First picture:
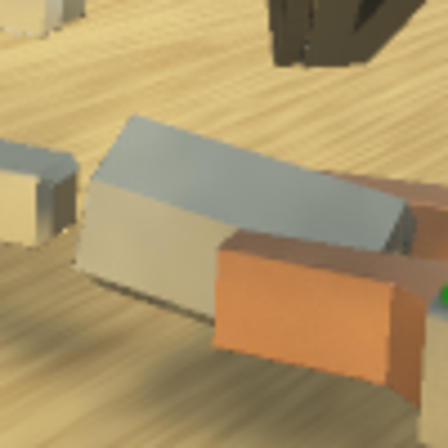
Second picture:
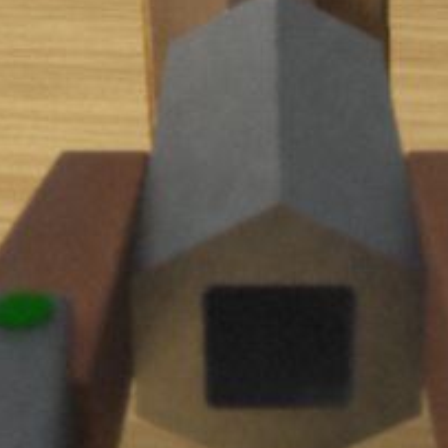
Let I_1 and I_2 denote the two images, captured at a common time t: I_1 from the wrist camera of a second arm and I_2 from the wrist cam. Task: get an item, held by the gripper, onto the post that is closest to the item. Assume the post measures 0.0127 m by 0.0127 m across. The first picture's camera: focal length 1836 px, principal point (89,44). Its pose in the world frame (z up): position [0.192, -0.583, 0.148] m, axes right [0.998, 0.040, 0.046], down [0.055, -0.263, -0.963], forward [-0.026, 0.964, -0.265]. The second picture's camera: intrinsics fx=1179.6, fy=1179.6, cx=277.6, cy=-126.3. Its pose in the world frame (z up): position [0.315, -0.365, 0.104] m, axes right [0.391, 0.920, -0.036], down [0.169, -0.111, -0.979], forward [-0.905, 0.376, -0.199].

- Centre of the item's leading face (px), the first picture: (115,201)
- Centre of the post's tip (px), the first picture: (65,203)
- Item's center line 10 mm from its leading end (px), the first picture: (173,220)
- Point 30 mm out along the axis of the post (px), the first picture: (244,240)
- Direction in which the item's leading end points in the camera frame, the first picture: [-0.89, -0.27, 0.36]
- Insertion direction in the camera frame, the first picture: [-0.90, -0.15, 0.40]
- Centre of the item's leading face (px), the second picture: (275,95)
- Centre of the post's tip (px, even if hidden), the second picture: (272,84)
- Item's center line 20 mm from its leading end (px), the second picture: (276,188)
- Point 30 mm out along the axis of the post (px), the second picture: (271,191)
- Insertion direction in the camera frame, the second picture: [0.00, -0.20, 0.98]
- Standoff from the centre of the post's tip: 8.3 mm
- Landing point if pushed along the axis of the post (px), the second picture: (275,70)
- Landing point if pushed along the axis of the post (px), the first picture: (67,191)
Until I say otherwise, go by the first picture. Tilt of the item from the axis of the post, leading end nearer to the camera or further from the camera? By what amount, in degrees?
2.9° nearer
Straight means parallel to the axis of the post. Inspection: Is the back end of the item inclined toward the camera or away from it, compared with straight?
The back end is inclined 2.9° away from the camera.
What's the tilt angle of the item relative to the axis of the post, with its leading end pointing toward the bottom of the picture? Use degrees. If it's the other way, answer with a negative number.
-6.5
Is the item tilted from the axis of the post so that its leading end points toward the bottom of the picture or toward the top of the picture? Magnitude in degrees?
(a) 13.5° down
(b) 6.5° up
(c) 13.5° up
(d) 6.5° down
b
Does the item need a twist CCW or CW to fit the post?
It needs a 2.1° twist CCW.
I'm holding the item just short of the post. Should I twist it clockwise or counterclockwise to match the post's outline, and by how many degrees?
Counterclockwise, 2.1 degrees.
